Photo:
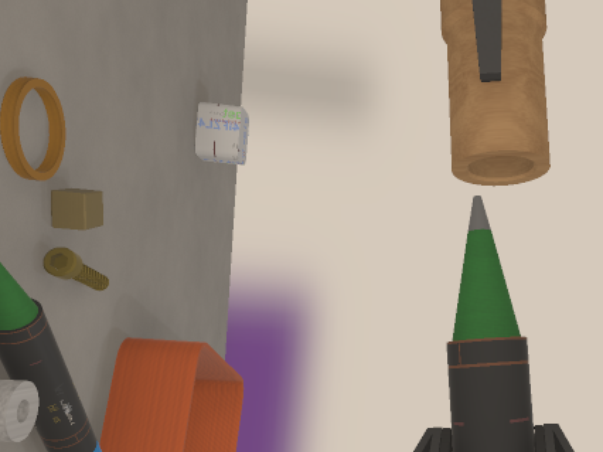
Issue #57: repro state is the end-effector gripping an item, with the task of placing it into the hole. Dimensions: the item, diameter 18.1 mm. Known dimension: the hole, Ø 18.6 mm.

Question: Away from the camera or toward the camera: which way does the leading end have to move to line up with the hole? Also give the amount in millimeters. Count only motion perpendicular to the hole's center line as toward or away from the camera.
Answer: 30.9 mm away
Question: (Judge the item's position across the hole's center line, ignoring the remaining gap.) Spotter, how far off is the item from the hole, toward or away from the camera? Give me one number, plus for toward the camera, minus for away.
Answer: +30.9 mm
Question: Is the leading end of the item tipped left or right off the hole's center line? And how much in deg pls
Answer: 1 deg left
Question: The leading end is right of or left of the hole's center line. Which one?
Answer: Left
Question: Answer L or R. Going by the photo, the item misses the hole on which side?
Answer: L
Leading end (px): (477, 196)
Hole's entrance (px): (501, 169)
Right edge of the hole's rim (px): (534, 167)
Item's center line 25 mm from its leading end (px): (484, 305)
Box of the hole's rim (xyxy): [468, 156, 534, 180]
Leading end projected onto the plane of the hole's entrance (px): (473, 123)
